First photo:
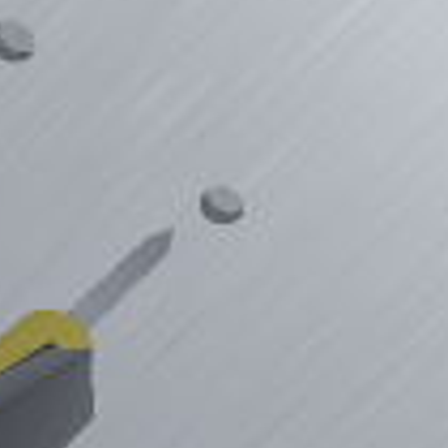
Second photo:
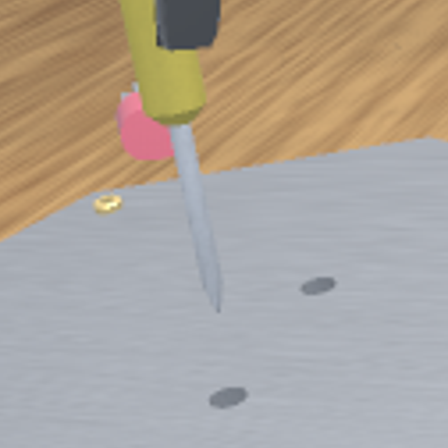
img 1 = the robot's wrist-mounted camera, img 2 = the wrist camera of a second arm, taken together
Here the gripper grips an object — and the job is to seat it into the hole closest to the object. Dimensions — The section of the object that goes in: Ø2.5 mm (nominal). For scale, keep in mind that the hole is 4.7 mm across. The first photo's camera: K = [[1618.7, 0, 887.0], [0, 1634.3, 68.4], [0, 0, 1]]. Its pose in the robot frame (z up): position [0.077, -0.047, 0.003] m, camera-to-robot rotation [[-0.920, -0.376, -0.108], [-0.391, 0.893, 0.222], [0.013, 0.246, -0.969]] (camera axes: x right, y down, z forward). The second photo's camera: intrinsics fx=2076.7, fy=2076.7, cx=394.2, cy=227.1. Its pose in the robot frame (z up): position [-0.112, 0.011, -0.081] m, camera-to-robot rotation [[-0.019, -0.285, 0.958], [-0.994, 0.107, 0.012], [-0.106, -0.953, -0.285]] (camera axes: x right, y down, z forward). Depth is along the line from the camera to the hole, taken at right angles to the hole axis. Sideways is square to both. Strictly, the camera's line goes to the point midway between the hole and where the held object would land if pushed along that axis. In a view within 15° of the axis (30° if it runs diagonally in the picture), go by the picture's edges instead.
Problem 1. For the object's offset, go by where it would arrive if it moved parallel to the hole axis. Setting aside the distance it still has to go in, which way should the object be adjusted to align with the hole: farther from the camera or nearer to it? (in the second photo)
Nearer
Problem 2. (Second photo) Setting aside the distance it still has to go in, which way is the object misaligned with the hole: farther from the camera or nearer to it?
Farther
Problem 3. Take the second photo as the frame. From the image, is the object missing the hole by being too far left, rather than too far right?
No
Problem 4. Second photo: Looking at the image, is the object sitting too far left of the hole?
No
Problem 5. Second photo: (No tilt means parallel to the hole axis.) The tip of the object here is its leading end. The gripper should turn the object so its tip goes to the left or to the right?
So the tip goes to the right.
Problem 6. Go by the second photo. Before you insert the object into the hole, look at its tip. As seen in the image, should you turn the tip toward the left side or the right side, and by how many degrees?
The right side, 2 degrees
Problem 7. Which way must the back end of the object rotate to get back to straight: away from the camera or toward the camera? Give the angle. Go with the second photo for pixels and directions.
Toward the camera, 8°
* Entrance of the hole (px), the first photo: [222, 205]
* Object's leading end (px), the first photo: [172, 231]
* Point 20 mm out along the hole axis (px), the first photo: [172, 295]
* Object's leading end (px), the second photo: [219, 312]
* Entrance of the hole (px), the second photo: [228, 397]
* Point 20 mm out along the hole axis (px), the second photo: [192, 250]
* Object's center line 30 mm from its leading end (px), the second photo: [167, 69]
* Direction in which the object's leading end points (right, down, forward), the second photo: [0.17, 0.94, 0.30]
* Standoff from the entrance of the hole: 9.9 mm
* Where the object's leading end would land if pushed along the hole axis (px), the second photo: [236, 383]
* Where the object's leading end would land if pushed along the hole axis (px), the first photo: [196, 190]
